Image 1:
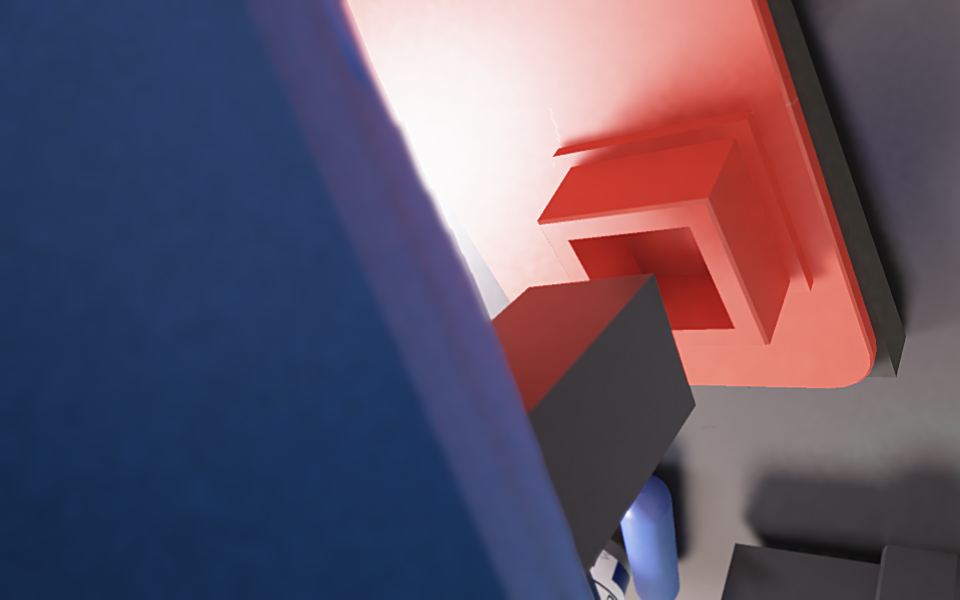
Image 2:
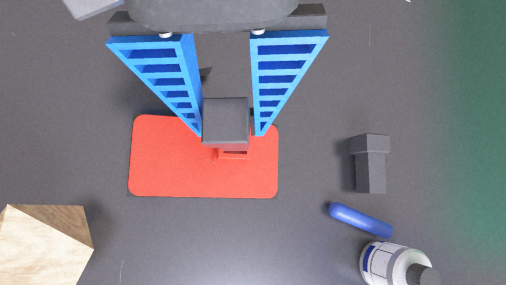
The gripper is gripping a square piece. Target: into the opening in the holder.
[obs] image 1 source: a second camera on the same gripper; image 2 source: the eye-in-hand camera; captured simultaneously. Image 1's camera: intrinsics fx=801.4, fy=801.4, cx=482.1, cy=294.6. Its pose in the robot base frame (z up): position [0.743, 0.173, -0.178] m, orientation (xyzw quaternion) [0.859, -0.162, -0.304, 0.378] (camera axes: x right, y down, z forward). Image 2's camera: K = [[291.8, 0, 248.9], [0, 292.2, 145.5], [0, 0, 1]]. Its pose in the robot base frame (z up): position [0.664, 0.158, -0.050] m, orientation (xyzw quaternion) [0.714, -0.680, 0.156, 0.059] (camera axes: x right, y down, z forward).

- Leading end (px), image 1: (609, 344)
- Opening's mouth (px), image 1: (650, 284)
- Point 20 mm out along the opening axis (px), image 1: (591, 409)
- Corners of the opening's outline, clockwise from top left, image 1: (567, 239), (689, 226), (735, 329), (618, 331)
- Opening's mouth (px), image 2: (235, 141)
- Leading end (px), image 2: (235, 138)
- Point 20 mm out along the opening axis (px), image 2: (241, 137)
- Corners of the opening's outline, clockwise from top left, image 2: (224, 129), (247, 130), (247, 154), (223, 153)
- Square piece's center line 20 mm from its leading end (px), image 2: (231, 131)
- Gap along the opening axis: 0.0124 m
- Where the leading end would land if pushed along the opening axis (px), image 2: (232, 141)
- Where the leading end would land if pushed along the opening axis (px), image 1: (645, 270)

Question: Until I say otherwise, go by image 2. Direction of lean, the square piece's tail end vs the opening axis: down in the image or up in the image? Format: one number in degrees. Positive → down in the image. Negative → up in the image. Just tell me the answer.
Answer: -1

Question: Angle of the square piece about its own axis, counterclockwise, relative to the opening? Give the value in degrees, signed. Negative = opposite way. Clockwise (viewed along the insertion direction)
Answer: 1

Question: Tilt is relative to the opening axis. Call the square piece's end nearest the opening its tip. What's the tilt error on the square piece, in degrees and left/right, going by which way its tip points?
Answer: 16° right

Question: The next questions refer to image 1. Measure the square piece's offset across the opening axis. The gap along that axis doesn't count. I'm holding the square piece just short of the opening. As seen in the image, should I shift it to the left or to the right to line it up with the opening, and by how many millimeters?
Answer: To the right, 1.2 mm
